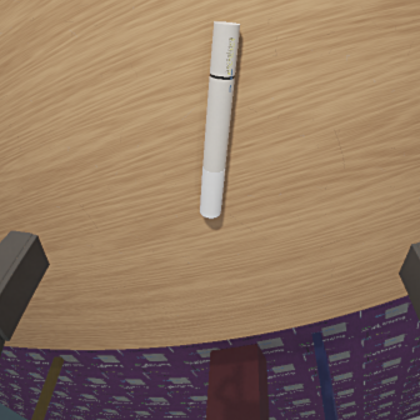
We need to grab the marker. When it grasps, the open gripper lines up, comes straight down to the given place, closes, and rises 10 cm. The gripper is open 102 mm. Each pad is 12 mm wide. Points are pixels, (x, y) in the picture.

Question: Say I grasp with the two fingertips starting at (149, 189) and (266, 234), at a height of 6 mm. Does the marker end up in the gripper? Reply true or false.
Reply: false
